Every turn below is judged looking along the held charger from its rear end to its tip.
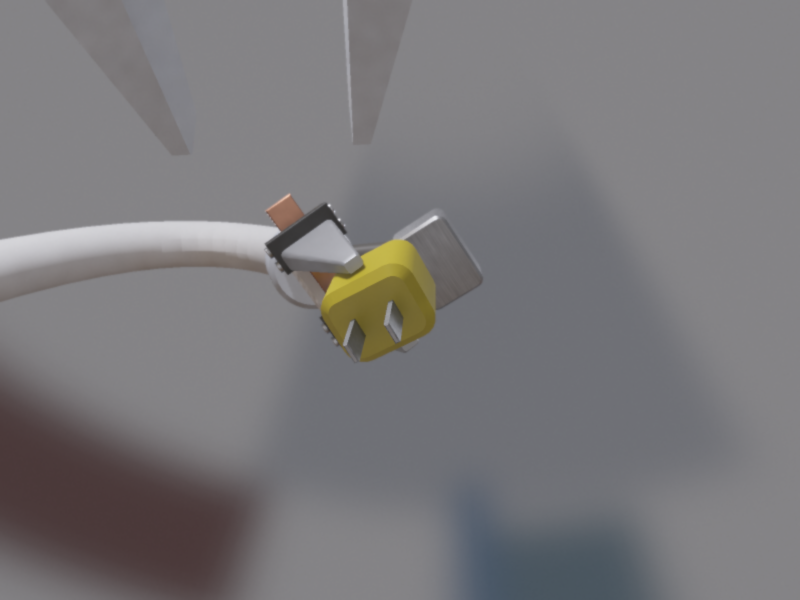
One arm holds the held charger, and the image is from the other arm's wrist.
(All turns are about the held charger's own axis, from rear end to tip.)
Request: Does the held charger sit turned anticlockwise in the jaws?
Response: Yes
